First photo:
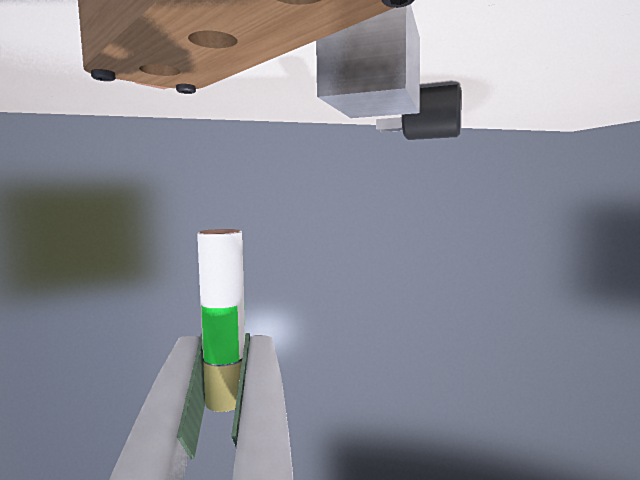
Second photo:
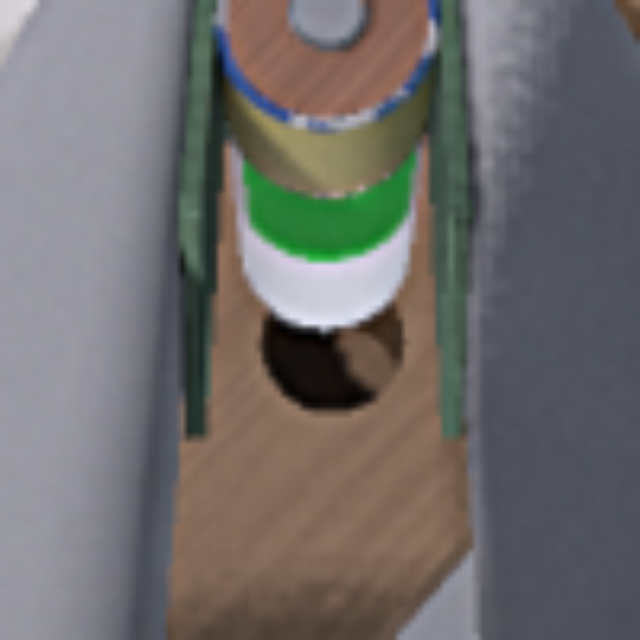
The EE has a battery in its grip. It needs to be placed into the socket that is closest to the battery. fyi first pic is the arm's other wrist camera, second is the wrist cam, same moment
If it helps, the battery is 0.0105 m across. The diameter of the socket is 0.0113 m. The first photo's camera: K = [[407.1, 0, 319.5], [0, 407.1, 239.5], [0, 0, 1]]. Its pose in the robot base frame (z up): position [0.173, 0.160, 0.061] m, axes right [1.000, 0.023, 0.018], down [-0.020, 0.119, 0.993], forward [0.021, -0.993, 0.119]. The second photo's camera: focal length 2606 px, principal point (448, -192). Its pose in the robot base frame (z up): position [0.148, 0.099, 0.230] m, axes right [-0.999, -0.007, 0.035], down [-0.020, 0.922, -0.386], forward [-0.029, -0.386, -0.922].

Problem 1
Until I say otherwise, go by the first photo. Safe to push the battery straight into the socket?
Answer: No. Shift the battery 0.5 mm right and 2.8 mm away from the camera. Then guide it straight in.
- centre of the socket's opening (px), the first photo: (213, 39)
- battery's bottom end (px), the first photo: (219, 230)
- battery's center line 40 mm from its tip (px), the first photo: (225, 387)
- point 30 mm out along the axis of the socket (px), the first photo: (219, 168)
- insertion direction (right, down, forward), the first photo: [-0.02, -0.99, -0.12]
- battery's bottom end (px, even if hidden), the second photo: (325, 245)
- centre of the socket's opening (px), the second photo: (332, 341)
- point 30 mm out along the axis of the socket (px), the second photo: (330, 254)
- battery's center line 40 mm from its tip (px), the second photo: (327, 46)
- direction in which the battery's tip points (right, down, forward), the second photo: [-0.05, 0.39, 0.92]
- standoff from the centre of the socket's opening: 45.0 mm
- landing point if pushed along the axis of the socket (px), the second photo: (330, 378)
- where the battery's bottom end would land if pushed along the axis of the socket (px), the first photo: (210, 35)
